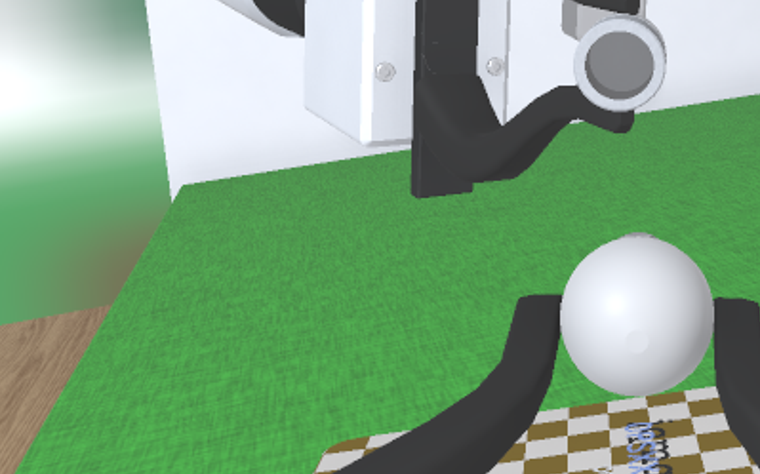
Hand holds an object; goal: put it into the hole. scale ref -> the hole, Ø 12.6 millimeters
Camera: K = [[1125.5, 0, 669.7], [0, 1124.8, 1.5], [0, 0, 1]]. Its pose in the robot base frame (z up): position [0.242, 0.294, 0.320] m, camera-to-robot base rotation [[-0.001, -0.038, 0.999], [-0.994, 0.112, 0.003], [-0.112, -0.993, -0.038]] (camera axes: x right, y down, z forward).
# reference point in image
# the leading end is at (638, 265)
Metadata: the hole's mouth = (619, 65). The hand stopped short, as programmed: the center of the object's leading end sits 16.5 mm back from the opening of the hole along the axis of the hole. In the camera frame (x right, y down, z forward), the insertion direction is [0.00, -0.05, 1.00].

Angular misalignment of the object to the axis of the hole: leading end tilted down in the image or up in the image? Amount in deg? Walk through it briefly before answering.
Leading end at (638, 265)
30 mm back along its center line: (637, 324)
If it were straight, that would be at (632, 324)
The difference has a component of 0.2 px up in the image
At about 6.92 px/mm, that's 0.2 / 6.92 = 0.0 mm
Its back end leans asin(0.0 / 30) = 0° that way
So: 0 degrees
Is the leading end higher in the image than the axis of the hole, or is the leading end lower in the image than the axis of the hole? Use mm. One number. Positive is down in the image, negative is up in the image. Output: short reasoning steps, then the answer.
Leading end at (638, 265), hole at (619, 65)
Gap along the axis ≈ 16.5 mm
Pushed straight in, it lands at (640, 240)
Its miss has a component of 174.5 px down in the image
Scale that way ≈ 5.42 px/mm
Offset = 174.5 / 5.42 = 32.2 mm
So: +32.2
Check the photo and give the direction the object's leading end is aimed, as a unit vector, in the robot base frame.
[1.00, 0.02, 0.01]
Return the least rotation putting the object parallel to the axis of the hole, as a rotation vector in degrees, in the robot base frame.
[0, 0, -1]
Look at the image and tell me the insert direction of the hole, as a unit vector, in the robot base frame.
[1.00, 0.00, 0.01]
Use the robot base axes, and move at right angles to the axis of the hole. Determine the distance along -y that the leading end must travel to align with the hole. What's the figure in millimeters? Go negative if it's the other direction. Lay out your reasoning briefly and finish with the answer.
Move right ≈ -3.8 mm, along [0.00, -0.99, -0.11]
Move down in the image ≈ -32.2 mm, along [0.01, 0.11, -0.99]
y: -3.8 × -0.99 + -32.2 × 0.11 = 0.2 mm
So: -0.2
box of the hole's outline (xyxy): [585, 31, 653, 99]
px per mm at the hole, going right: 5.5
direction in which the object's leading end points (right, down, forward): [-0.02, -0.05, 1.00]
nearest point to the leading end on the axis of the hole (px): (615, 75)
